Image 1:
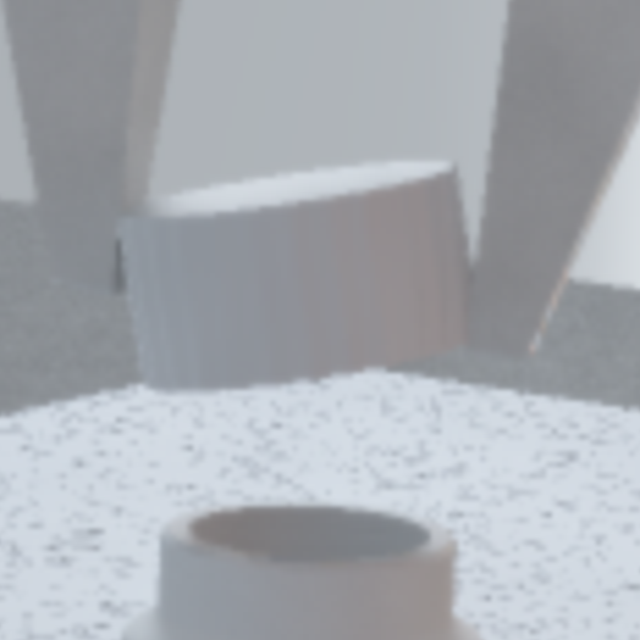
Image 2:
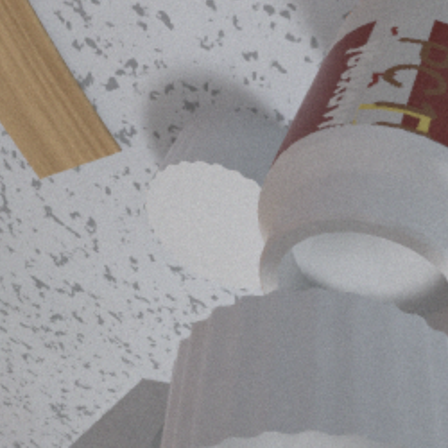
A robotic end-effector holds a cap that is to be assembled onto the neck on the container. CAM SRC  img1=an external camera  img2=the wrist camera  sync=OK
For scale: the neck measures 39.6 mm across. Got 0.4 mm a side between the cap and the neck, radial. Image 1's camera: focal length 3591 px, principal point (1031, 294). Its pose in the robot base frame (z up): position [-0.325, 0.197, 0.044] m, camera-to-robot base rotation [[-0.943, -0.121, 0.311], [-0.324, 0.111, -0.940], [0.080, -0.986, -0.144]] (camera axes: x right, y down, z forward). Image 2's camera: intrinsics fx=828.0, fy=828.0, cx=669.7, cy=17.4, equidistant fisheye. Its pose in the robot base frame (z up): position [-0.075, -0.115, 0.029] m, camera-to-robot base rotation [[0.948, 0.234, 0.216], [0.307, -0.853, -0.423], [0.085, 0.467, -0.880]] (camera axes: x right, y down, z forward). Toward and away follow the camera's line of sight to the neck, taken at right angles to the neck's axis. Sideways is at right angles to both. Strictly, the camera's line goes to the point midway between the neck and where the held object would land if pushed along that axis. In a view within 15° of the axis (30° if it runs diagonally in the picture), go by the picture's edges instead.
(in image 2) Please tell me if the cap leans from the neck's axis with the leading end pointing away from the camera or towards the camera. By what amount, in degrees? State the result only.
Away, 5 degrees
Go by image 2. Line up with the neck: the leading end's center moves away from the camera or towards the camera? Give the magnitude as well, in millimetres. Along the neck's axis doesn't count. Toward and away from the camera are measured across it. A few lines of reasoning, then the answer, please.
Image 2: leading end at (323, 394), neck at (366, 301)
Image 1: leading end at (314, 357), neck at (310, 531)
Let g be the gap along the axis, d the offset away from image 2's camera, and s the offset to the right in image 2
s ≈ -3.1 mm
In image 2 it looks 15.3 mm out along the axis: 0.76 g + 0.65 d + 0.01 s = 15.3
In image 1 it looks 22.9 mm out along the axis: 0.98 g + 0.18 d + 0.13 s = 22.9
Solving: g = 24.8 mm, d = -5.4 mm
So: Away, 5.4 mm
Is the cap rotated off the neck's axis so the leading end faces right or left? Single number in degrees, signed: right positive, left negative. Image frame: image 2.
-11
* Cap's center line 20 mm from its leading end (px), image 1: (290, 208)
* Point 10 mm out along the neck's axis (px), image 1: (314, 458)
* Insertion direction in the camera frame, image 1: [-0.08, 0.99, 0.14]
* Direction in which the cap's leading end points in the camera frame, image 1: [0.13, 0.98, 0.14]
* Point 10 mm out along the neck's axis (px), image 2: (355, 345)
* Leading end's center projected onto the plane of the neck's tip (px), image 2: (355, 275)
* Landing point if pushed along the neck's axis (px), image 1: (304, 541)
